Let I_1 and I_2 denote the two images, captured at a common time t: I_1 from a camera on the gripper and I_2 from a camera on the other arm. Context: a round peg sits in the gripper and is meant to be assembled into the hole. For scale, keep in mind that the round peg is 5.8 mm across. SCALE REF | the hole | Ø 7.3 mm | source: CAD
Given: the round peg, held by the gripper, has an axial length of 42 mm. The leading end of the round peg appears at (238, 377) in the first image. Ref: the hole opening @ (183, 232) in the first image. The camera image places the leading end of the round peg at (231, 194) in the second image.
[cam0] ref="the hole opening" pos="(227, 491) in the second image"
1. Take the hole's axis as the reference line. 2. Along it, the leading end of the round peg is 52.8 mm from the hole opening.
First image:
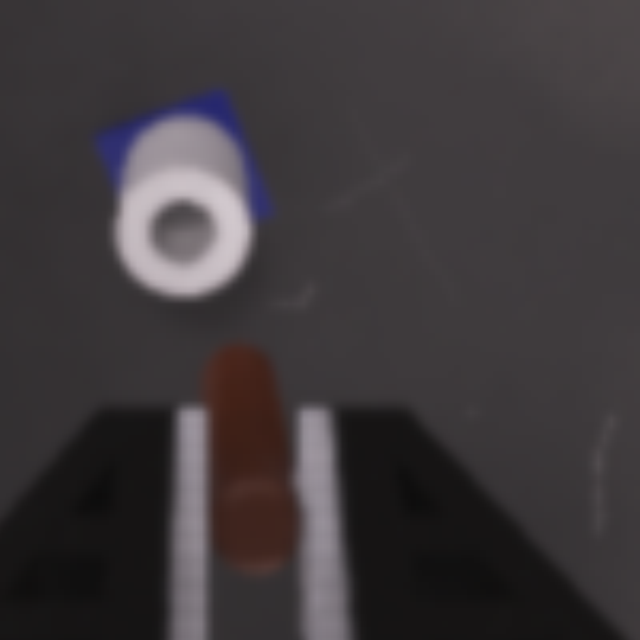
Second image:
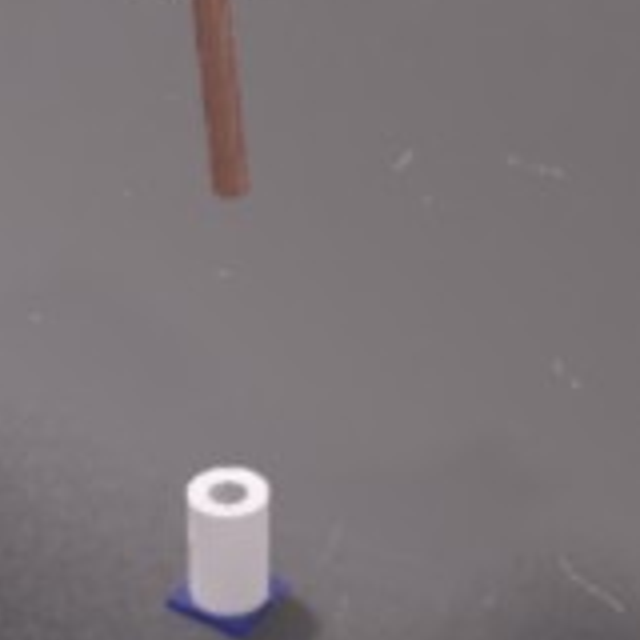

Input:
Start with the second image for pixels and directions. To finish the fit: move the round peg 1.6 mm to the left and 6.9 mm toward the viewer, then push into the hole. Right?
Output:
Not yet. Swing the round peg's back end 5 deg to the right and 9 deg toward the viewer, pivoting on its leading end. Then make that move, and slide it straight in.
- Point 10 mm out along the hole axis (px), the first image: (182, 263)
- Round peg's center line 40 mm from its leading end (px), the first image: (254, 517)
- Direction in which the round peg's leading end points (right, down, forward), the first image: [-0.01, -0.25, 0.97]
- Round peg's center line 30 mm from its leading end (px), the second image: (210, 4)
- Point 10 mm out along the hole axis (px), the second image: (226, 443)
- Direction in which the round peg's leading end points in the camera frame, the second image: [0.09, 0.92, 0.39]
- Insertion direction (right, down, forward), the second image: [-0.01, 0.85, 0.52]
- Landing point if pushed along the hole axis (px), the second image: (236, 468)
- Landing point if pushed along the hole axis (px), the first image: (230, 187)
